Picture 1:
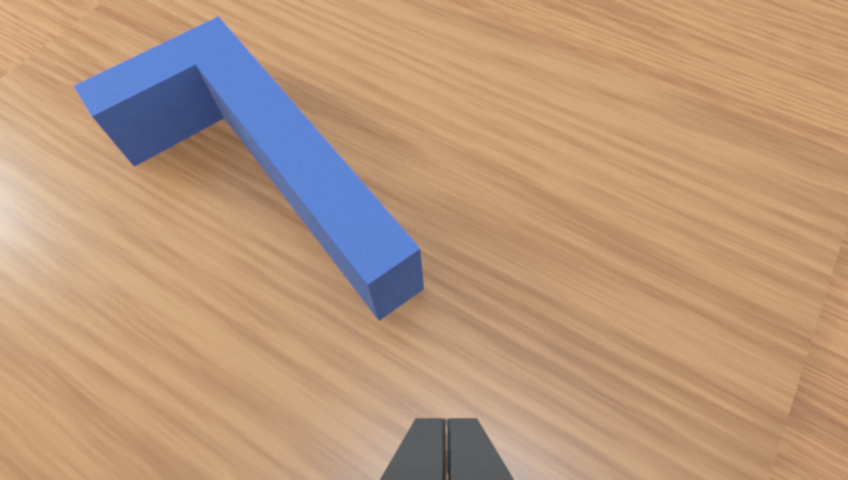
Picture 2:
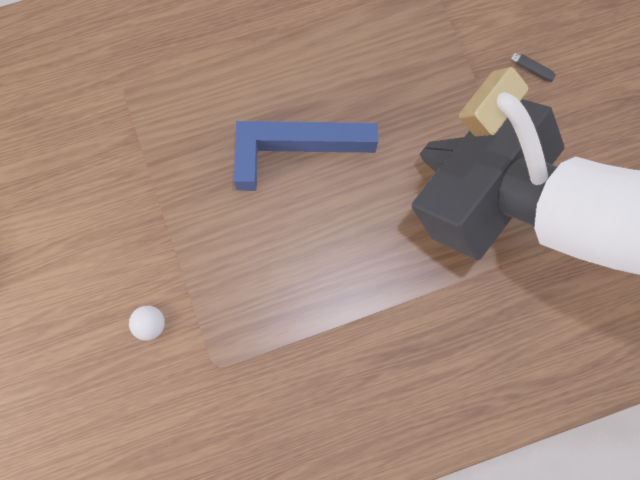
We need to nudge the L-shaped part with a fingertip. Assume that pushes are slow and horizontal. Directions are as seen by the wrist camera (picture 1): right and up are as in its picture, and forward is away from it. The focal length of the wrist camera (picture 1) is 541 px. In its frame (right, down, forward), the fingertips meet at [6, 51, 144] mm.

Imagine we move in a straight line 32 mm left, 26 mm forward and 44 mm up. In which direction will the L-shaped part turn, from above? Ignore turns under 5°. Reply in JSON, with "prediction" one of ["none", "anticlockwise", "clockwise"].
{"prediction": "none"}

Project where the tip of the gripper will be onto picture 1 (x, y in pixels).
[340, 264]

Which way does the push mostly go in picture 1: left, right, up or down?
up
